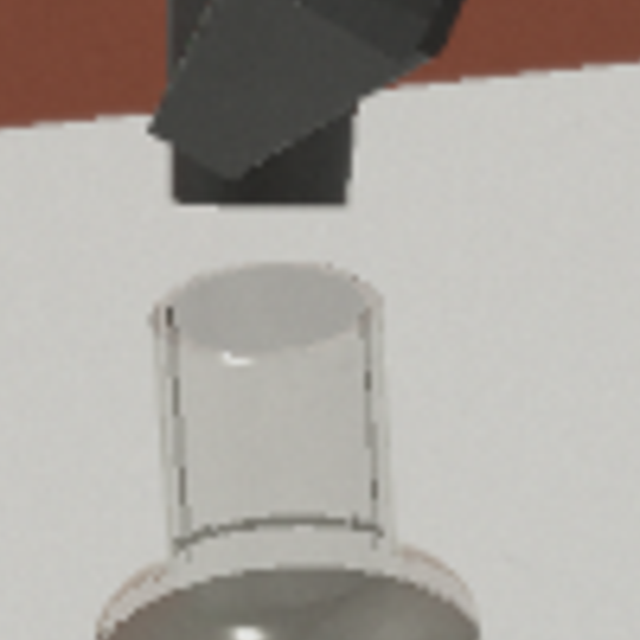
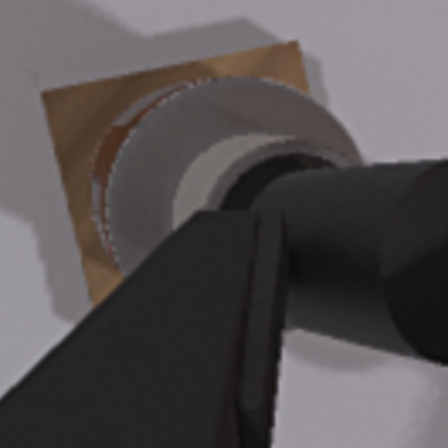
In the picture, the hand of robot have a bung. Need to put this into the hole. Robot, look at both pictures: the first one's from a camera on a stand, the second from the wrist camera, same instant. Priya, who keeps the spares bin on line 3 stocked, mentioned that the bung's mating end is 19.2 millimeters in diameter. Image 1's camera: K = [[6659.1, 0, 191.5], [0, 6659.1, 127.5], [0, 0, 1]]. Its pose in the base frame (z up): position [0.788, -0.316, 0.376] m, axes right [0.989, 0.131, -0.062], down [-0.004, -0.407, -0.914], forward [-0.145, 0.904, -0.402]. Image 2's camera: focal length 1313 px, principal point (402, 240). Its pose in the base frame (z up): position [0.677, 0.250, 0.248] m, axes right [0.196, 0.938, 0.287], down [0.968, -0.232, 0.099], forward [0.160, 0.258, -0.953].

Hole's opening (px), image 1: (266, 308)
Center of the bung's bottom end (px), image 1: (258, 204)
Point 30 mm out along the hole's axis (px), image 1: (248, 32)
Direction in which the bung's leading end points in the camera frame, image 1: [-0.04, 1.00, 0.03]
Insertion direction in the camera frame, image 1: [0.06, 0.91, 0.40]
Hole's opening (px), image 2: (295, 234)
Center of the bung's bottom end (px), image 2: (305, 249)
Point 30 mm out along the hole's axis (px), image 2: (358, 263)
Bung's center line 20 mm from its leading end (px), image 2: (420, 259)
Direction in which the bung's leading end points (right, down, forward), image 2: [-0.64, -0.04, 0.77]
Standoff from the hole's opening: 12.1 mm
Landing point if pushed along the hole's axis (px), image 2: (284, 238)
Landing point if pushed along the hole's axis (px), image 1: (266, 315)
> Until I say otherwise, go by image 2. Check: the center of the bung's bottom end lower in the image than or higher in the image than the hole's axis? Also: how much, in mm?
Lower, 0.4 mm
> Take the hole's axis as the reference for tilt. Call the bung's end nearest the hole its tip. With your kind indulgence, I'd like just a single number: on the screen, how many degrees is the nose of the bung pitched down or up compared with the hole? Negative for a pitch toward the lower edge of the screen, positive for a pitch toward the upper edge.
-2°
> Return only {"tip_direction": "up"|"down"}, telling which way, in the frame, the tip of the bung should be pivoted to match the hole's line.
{"tip_direction": "up"}
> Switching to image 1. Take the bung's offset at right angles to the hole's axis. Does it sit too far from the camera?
No.
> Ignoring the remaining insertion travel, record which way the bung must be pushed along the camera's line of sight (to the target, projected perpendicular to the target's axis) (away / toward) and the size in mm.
Away, 1.5 mm
